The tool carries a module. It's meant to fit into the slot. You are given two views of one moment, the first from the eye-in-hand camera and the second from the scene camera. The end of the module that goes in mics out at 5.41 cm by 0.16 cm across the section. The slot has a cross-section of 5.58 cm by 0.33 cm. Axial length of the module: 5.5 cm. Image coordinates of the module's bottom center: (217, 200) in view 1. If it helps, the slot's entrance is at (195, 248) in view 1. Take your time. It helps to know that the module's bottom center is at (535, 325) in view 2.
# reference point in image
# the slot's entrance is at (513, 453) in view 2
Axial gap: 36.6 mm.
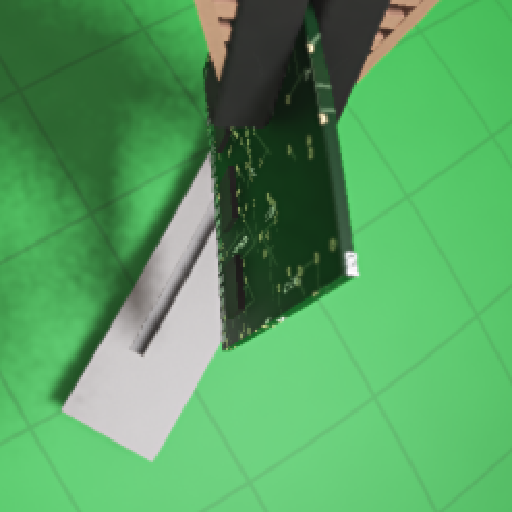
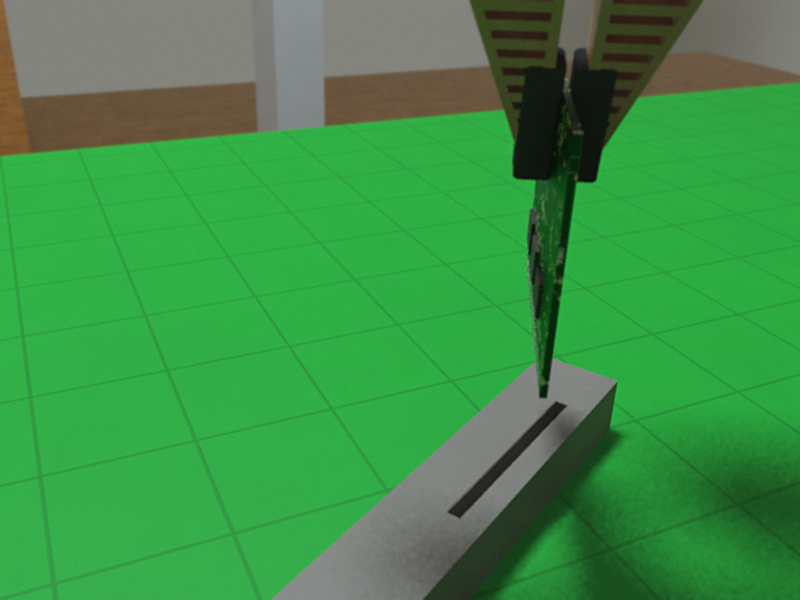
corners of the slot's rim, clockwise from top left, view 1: (241, 148), (252, 154), (142, 355), (130, 348)
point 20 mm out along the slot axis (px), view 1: (210, 228)
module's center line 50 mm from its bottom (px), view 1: (298, 46)
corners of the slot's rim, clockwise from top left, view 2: (556, 400), (567, 404), (460, 517), (447, 511)
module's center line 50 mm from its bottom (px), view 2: (561, 109)
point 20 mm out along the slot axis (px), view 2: (520, 384)
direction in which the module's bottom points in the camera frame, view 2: [-0.02, 0.86, 0.52]
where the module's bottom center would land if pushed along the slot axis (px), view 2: (520, 456)
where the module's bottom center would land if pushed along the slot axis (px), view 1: (187, 242)
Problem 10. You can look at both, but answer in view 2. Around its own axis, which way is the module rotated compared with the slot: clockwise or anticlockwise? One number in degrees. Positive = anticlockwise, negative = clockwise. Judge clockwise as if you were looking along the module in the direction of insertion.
30
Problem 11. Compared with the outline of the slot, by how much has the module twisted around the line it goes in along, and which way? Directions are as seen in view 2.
Anticlockwise, 30°.
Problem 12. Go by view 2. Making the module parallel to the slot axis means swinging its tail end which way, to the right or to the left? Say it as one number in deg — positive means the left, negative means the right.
0
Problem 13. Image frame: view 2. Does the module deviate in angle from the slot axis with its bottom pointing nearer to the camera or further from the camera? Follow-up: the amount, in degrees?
further, 4°
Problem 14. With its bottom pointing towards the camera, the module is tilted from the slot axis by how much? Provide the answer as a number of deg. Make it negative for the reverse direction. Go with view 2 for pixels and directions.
-4
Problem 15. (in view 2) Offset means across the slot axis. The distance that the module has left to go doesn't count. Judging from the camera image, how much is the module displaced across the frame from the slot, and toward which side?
1.8 mm toward the right
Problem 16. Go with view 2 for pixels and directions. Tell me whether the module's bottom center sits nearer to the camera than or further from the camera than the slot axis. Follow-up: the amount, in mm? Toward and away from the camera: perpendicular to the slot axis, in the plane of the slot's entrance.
nearer, 1.1 mm
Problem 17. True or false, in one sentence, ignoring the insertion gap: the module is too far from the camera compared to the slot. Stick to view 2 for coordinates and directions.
False, it is not too far from the camera.
